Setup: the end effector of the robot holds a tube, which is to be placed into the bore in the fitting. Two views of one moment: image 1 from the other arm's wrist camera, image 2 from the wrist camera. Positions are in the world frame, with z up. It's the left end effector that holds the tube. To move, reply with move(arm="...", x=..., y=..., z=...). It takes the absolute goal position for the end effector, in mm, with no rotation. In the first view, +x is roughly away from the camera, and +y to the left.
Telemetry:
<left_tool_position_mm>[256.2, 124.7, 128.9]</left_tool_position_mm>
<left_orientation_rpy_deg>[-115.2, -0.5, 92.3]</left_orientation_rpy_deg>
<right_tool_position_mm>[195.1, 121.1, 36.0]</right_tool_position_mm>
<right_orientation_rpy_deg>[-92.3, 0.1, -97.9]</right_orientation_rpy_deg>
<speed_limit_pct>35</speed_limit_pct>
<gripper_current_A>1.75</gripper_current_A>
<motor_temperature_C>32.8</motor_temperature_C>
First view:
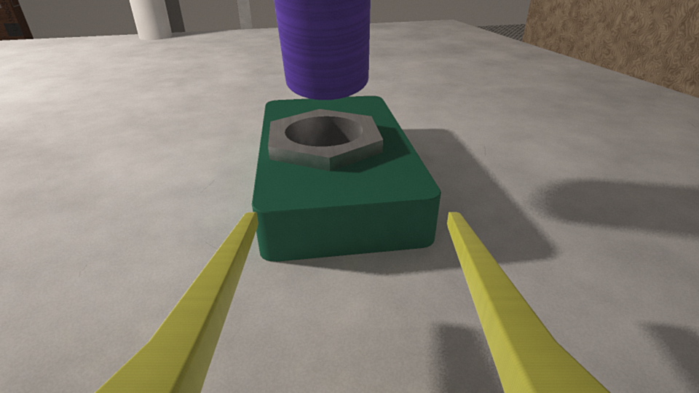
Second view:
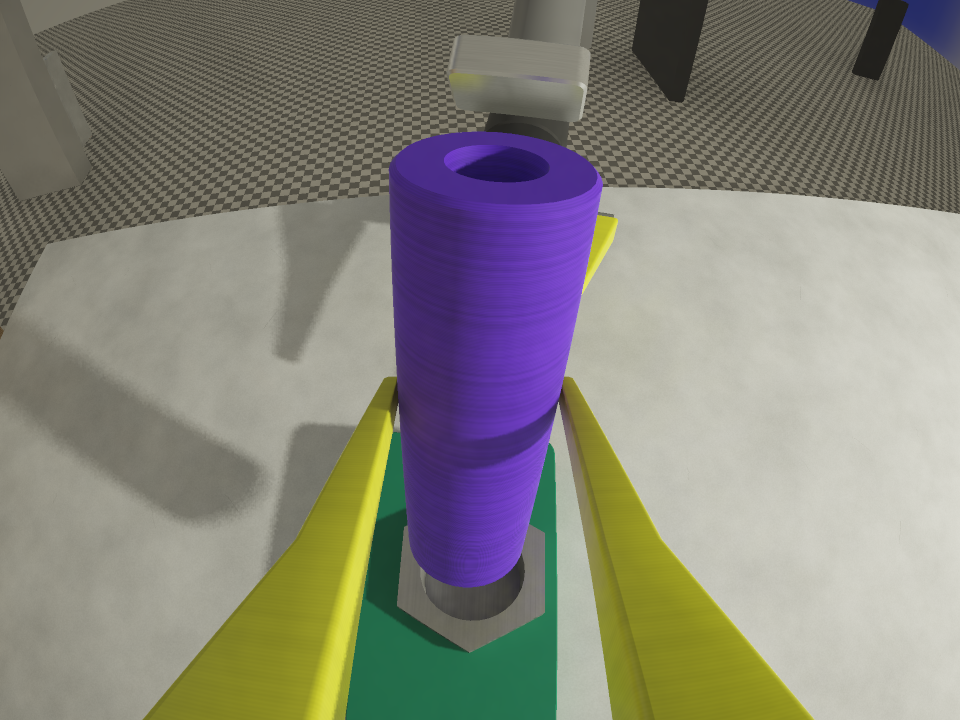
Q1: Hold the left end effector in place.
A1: move(arm="left", x=256.2, y=124.7, z=128.9)
